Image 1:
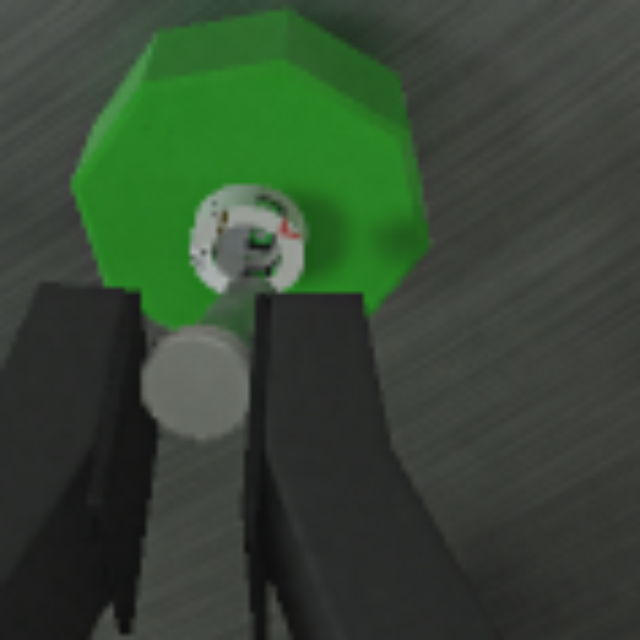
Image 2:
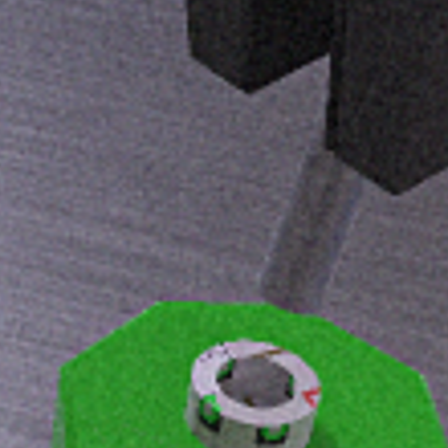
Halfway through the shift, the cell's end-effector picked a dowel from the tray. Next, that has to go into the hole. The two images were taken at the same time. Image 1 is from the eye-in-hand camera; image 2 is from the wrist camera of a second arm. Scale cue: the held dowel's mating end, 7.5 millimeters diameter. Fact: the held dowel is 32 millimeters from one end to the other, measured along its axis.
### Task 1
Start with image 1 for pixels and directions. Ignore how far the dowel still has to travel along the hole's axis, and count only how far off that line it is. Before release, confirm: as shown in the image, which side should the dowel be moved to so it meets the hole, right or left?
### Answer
Left
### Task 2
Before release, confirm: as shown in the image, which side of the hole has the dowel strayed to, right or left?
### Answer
Right
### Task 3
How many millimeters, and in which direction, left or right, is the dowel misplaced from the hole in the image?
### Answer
1.2 mm, right
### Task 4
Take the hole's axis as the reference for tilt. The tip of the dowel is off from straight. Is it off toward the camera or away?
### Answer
away
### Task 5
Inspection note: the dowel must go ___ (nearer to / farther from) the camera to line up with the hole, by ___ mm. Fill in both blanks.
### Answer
Farther from, 0.9 mm
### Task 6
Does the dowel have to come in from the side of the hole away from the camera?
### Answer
No
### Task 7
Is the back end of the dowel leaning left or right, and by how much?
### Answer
Left, 8°
